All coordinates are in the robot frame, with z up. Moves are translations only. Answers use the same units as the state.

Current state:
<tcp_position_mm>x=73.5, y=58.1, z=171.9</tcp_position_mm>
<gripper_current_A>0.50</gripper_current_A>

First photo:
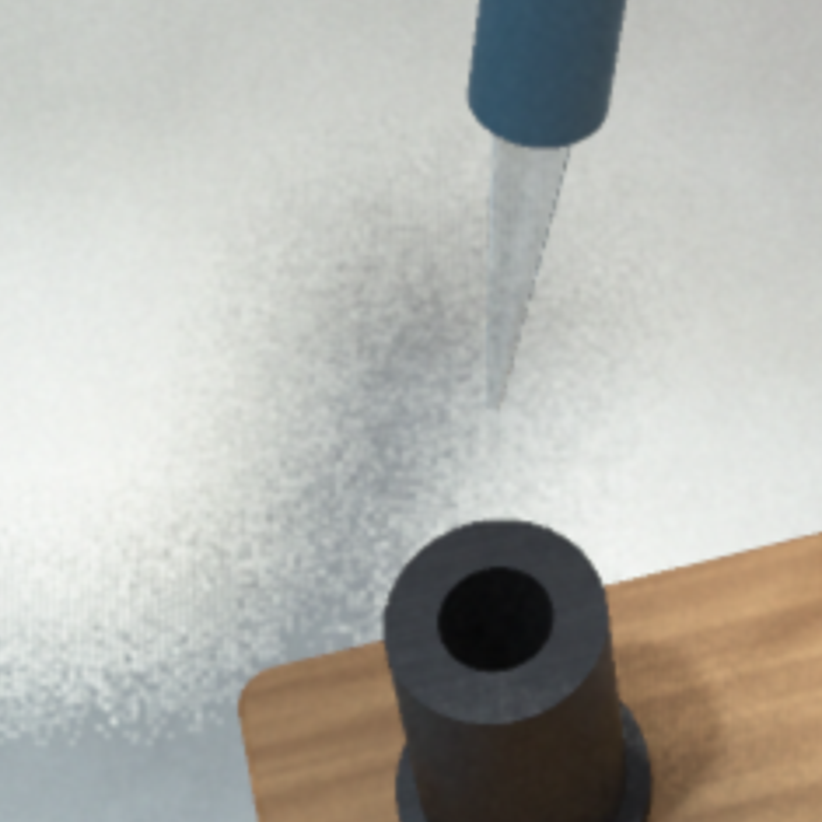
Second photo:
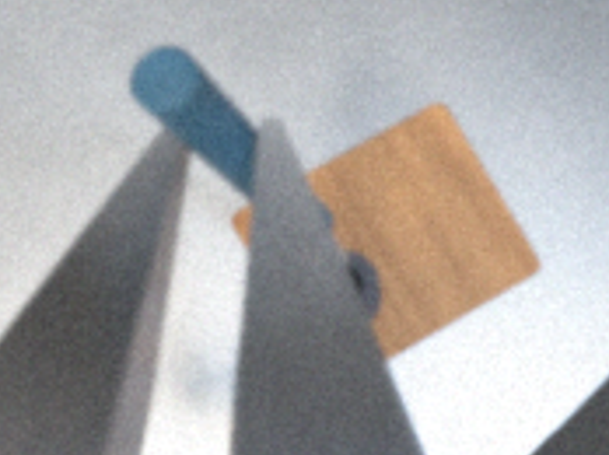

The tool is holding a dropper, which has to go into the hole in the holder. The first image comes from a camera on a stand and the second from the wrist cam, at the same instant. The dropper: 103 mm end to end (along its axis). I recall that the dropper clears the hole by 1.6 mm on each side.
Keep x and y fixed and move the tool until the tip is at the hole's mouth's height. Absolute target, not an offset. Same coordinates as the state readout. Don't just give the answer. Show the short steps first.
Now at x=73.5, y=58.1, z=171.9
Move by x=0.0, y=0.0, z=-33.1
x: 73.5 + 0.0 = 73.5
y: 58.1 + 0.0 = 58.1
z: 171.9 - 33.1 = 138.8
So: x=73.5, y=58.1, z=138.8
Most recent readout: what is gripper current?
0.50 A
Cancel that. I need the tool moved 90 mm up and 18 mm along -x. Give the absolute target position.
x=55.5, y=58.1, z=261.9
